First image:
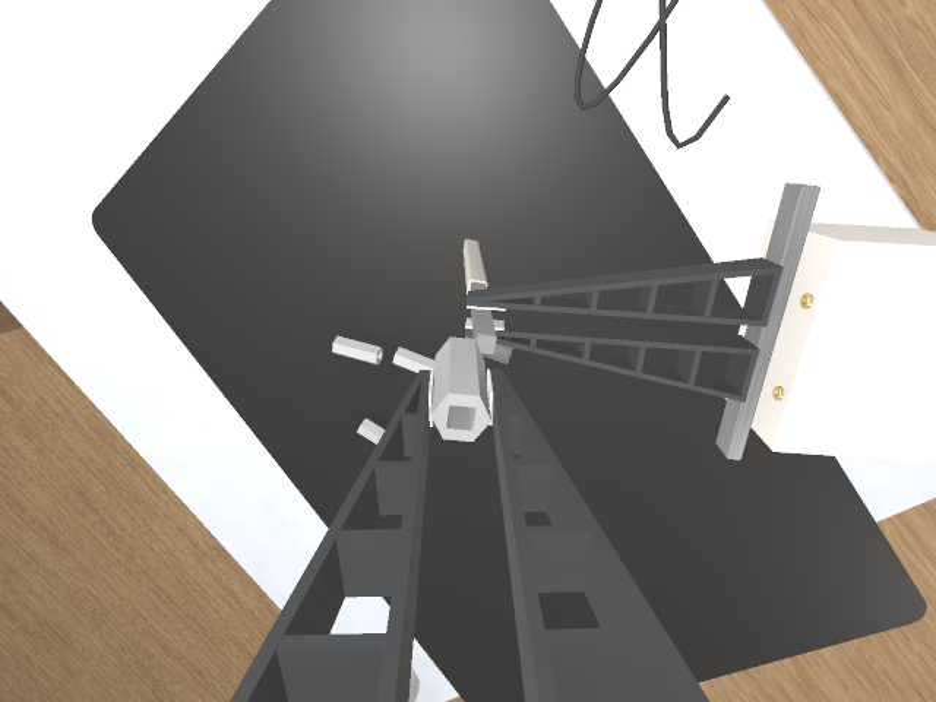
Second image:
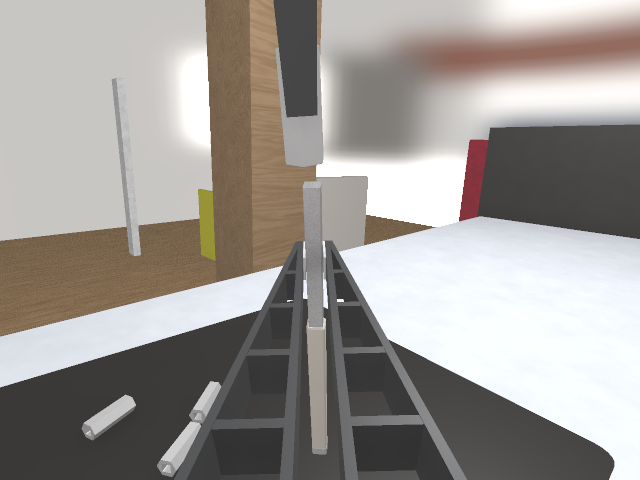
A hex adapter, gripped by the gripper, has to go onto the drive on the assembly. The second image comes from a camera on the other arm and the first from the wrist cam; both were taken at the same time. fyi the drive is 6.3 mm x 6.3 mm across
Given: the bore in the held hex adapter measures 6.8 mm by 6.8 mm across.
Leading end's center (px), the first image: (460, 357)
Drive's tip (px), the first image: (485, 344)
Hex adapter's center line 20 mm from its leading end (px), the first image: (460, 386)
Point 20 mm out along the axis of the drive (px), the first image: (489, 369)
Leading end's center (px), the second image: (305, 161)
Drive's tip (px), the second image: (312, 184)
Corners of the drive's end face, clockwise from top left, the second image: (304, 181), (321, 181), (320, 188), (302, 187)
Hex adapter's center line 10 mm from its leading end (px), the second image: (303, 133)
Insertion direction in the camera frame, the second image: [0.02, 0.86, 0.50]
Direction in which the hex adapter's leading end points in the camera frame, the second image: [0.05, 0.86, 0.50]
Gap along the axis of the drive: 6 mm
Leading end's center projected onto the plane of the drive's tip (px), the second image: (305, 177)
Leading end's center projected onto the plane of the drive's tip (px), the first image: (459, 350)

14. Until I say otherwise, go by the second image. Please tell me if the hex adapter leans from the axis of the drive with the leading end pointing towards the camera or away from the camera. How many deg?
0°

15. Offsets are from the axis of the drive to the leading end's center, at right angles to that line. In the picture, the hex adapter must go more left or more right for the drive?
More right

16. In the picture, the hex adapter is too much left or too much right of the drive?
Too much left

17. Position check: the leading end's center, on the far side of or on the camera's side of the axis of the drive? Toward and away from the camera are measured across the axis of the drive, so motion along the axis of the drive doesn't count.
Far side

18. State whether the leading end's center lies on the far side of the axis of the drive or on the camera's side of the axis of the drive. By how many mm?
8 mm to the far side

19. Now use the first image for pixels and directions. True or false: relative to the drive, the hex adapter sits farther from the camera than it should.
True

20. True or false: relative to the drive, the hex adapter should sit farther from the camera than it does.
False
